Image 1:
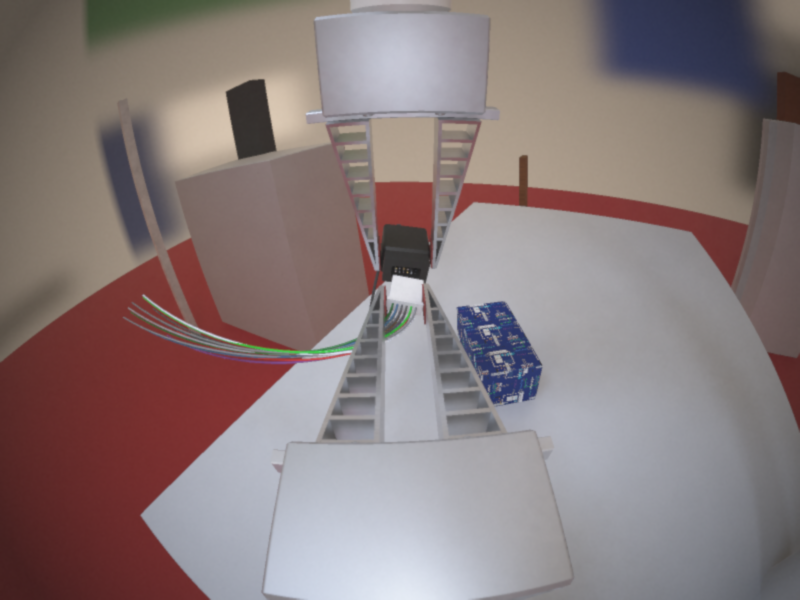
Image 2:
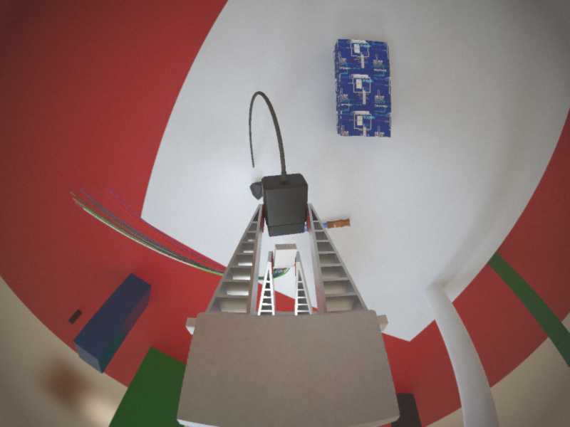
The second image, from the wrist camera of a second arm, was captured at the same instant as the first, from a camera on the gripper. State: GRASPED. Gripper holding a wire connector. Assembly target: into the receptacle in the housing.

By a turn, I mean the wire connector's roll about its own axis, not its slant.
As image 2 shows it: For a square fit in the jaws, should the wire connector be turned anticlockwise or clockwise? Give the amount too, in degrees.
clockwise, 11 degrees

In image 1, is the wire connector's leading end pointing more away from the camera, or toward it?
away
